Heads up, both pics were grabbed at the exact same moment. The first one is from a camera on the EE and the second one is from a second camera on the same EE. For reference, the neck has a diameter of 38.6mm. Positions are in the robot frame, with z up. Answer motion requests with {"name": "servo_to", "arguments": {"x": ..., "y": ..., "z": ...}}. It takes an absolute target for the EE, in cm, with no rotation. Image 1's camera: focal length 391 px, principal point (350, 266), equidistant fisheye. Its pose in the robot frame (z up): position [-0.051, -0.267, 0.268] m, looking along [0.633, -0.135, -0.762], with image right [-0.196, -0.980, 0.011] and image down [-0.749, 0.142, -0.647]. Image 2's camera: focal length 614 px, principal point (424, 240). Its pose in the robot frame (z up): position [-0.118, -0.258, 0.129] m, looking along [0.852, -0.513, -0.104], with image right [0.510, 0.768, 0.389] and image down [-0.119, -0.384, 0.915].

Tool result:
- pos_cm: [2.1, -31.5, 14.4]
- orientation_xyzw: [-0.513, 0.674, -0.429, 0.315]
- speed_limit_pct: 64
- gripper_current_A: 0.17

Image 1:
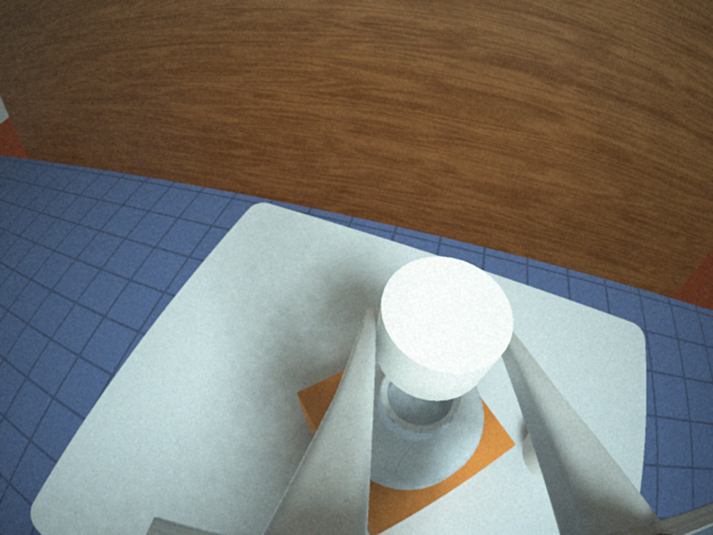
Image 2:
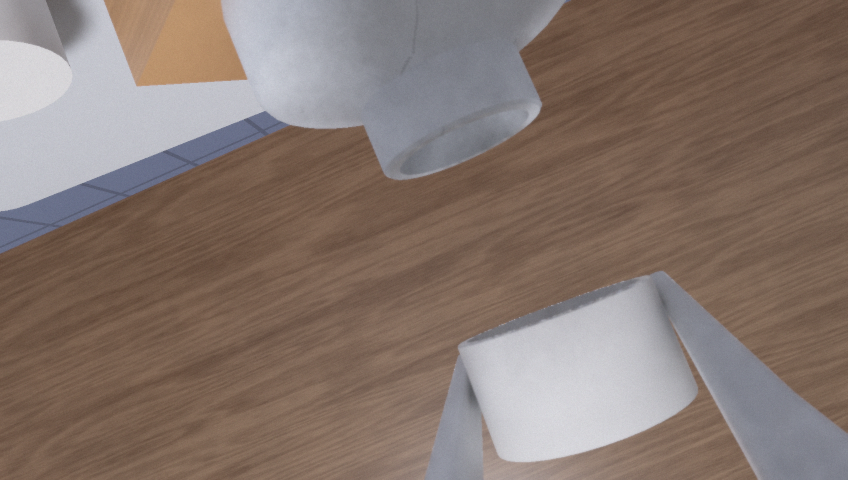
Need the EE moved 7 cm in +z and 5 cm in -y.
{"name": "servo_to", "arguments": {"x": 2.1, "y": -36.5, "z": 21.4}}

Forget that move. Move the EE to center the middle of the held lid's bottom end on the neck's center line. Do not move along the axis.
{"name": "servo_to", "arguments": {"x": 1.8, "y": -31.7, "z": 14.4}}
